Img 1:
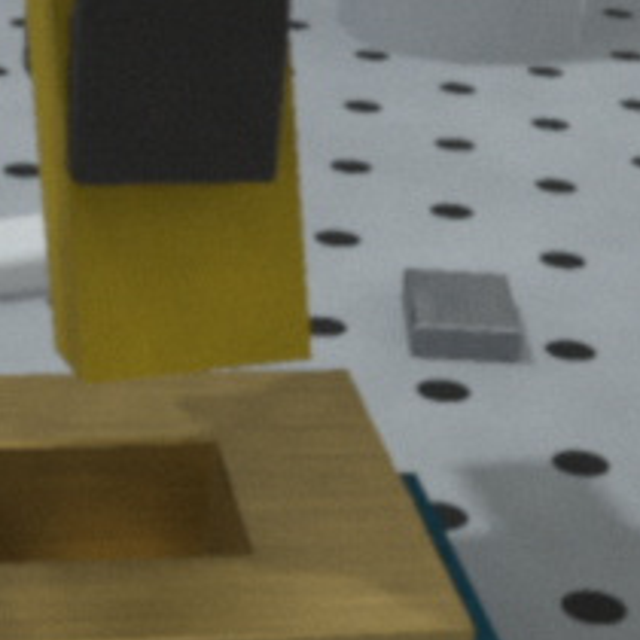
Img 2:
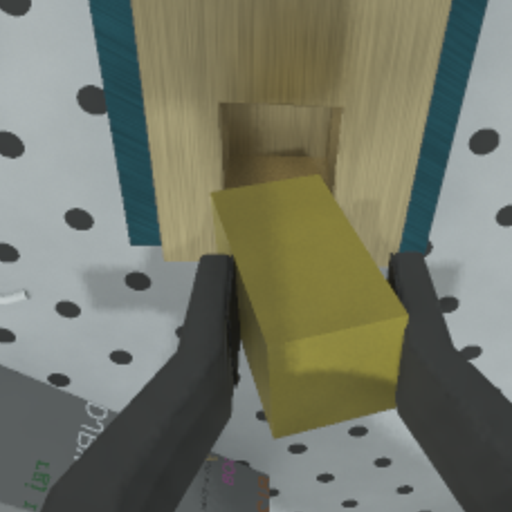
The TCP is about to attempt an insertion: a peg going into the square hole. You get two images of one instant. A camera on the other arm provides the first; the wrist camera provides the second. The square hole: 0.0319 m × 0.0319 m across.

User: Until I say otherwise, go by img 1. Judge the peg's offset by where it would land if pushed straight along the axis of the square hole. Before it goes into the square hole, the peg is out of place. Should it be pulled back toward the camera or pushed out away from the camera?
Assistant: Pushed out
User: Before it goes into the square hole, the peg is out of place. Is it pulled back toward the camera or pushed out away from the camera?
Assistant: Pulled back
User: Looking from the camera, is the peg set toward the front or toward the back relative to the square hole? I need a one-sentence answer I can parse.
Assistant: It is set toward the front.
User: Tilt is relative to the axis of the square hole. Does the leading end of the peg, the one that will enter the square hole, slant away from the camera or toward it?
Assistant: toward
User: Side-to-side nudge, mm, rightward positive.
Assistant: -8 mm
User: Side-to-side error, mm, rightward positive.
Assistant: 8 mm
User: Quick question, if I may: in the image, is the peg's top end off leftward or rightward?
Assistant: It is off 7° leftward.
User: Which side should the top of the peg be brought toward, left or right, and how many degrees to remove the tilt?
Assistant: Right, 7°
